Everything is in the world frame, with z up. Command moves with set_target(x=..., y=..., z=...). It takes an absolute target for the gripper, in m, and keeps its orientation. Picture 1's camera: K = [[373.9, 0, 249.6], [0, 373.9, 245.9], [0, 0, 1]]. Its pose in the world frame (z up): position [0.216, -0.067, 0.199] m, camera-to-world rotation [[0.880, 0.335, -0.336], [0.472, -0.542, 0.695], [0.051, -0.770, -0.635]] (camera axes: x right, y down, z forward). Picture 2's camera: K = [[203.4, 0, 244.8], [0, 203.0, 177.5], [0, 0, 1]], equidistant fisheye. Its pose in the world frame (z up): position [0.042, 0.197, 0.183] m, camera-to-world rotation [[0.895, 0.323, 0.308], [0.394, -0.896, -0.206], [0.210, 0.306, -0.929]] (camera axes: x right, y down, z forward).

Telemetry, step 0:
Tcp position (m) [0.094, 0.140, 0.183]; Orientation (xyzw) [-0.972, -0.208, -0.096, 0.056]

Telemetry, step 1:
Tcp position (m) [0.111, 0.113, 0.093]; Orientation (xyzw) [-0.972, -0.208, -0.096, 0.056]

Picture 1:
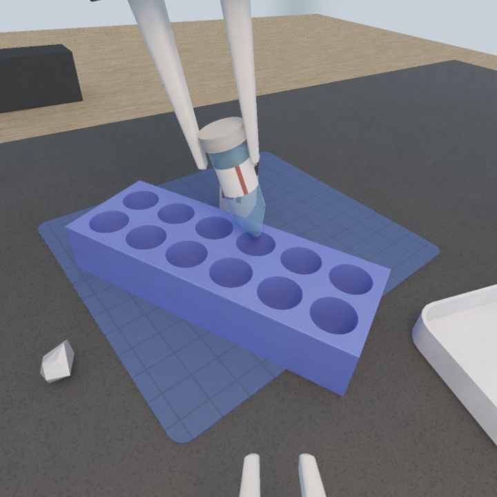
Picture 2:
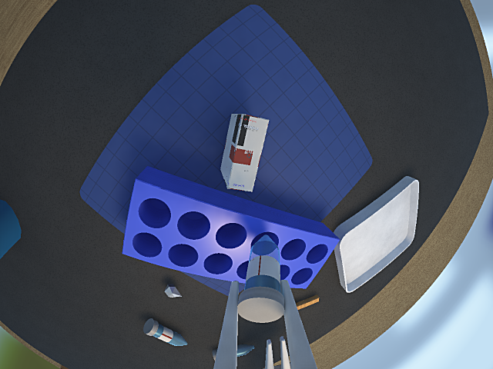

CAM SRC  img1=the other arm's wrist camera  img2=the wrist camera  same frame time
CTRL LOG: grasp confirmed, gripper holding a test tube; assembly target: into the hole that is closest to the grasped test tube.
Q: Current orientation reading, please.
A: [-0.972, -0.208, -0.096, 0.056]

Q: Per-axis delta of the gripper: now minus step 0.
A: [0.017, -0.027, -0.090]

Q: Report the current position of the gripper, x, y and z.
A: [0.111, 0.113, 0.093]

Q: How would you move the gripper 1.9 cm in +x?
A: set_target(x=0.130, y=0.113, z=0.093)

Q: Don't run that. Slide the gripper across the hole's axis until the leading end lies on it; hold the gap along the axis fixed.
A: set_target(x=0.114, y=0.105, z=0.093)
